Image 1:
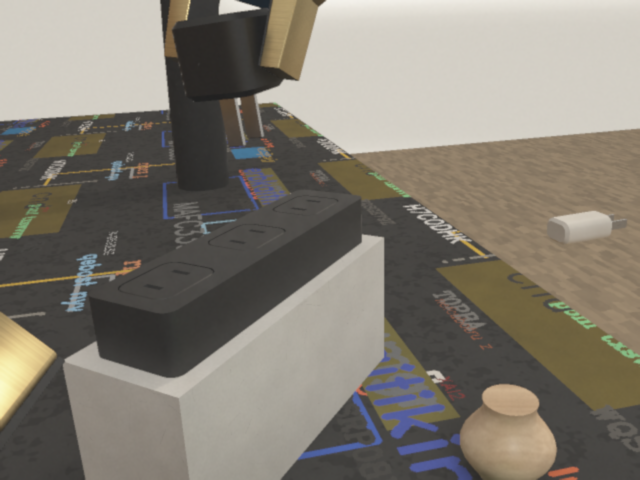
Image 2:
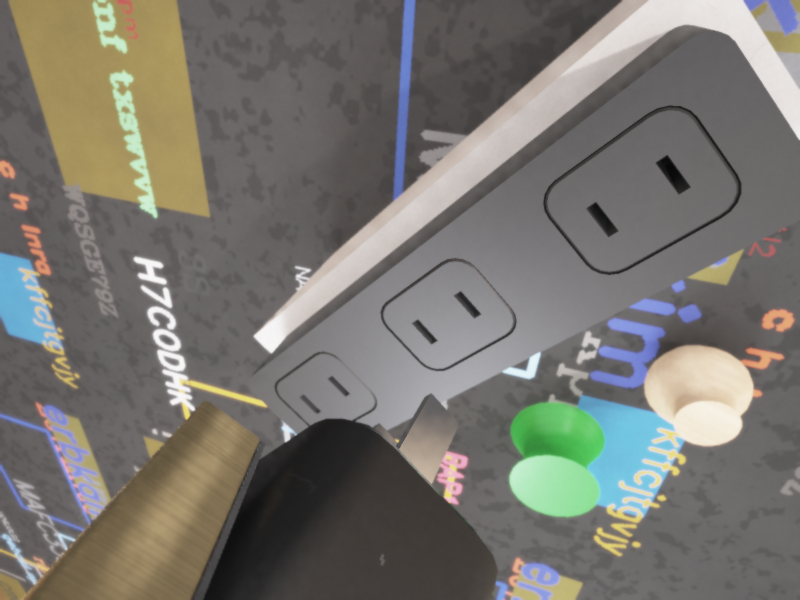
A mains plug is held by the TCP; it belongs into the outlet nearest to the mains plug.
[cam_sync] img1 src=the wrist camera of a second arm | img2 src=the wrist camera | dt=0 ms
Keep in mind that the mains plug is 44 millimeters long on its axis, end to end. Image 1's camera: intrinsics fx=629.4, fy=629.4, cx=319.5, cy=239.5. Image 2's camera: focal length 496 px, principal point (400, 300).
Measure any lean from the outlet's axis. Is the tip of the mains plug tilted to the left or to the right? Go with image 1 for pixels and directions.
The tip is tilted to the right.
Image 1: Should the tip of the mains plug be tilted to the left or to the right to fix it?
The tip should be tilted to the left.
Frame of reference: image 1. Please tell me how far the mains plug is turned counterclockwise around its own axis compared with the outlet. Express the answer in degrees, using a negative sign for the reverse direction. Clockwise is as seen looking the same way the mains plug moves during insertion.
+3
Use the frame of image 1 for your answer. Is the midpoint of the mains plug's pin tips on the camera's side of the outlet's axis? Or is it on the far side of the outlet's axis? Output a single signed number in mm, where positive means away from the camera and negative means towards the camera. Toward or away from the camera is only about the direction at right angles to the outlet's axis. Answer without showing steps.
+3
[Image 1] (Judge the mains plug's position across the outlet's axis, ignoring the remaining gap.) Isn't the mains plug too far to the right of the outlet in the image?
Yes
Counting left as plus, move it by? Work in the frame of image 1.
2 mm
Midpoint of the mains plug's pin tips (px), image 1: (246, 142)
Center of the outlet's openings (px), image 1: (247, 236)
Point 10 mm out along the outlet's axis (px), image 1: (245, 210)
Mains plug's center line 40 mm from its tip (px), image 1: (224, 25)
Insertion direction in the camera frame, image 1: [0.04, 0.94, 0.34]
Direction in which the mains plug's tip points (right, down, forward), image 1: [0.14, 0.93, 0.34]
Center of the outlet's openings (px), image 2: (445, 318)
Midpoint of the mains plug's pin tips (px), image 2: (415, 423)
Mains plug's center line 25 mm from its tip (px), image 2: (335, 564)
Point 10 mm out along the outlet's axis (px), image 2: (434, 345)
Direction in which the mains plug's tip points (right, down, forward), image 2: [0.40, -0.46, 0.79]
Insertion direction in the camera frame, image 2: [0.30, -0.50, 0.81]
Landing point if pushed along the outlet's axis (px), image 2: (459, 310)
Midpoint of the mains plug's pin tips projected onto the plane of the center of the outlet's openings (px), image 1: (253, 233)
